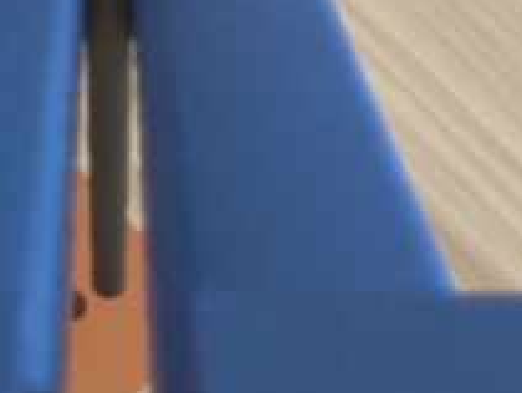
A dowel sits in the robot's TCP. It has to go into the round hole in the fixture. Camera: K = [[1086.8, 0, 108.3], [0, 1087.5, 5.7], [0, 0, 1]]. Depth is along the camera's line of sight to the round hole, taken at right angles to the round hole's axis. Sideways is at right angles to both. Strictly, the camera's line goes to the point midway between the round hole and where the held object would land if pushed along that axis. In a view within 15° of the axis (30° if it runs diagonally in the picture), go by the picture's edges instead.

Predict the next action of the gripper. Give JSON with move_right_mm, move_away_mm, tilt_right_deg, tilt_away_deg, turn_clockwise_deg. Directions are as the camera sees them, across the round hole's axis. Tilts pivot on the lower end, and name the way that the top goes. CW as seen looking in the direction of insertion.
{"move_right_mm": -2.2, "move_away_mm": -1.8, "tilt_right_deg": 17, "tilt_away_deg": 14, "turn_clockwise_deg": 0}
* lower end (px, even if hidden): (108, 284)
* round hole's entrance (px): (69, 304)
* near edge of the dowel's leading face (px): (101, 295)
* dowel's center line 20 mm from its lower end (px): (108, 196)
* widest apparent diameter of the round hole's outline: 37 px
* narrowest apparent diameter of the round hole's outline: 32 px
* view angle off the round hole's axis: 33°
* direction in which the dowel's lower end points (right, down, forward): [0.00, 0.65, 0.76]
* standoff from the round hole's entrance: 6 mm
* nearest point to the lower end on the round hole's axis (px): (86, 282)
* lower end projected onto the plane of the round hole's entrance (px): (91, 306)
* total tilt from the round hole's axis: 22°
